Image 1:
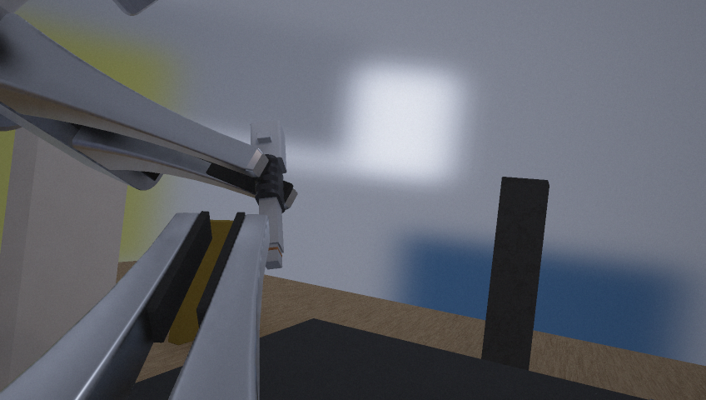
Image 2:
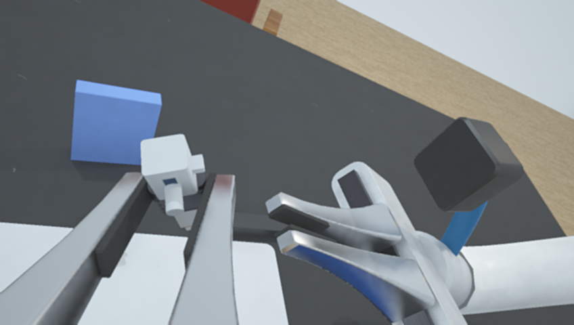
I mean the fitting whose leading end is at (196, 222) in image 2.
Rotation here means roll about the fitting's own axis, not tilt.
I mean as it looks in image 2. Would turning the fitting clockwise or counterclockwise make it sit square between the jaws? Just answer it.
Clockwise
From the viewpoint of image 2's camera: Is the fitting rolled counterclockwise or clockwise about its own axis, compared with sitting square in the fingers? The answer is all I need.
Counterclockwise
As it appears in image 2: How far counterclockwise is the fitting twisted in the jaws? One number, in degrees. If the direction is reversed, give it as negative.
+13.0
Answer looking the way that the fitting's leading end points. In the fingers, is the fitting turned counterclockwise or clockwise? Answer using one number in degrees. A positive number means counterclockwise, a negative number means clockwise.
+13.0
